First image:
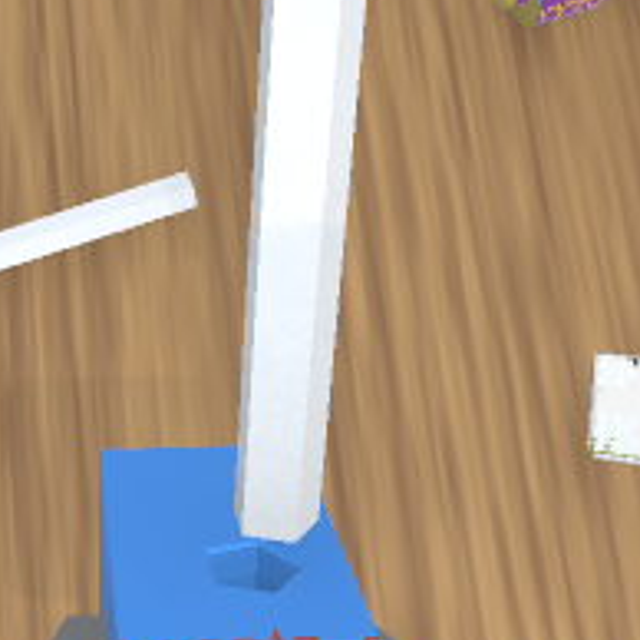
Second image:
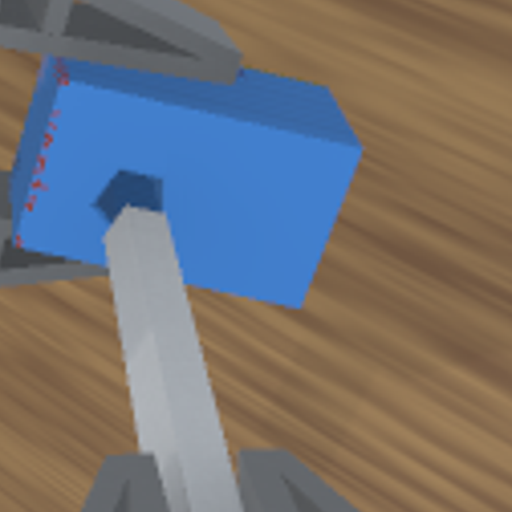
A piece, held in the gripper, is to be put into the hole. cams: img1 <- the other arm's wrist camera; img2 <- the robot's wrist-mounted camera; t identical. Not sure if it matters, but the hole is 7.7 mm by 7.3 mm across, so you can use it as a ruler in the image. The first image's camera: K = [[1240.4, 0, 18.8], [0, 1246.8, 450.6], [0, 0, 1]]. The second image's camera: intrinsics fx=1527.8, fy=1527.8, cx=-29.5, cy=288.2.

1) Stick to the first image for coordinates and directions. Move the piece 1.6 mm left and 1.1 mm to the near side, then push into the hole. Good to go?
Yes. It's already straight, so go ahead.
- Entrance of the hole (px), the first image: x=250, y=565
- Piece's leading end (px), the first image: x=273, y=521
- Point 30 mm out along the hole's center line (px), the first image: x=272, y=216
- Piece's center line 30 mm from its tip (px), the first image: x=300, y=161
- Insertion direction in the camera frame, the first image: [0.03, 0.89, 0.45]
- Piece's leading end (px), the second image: x=137, y=234
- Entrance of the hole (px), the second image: x=132, y=202
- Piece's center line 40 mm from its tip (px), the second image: x=184, y=445
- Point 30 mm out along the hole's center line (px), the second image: x=163, y=341
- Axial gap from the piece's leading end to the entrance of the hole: 3.8 mm
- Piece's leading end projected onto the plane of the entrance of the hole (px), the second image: x=134, y=219
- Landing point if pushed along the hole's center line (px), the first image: x=271, y=559
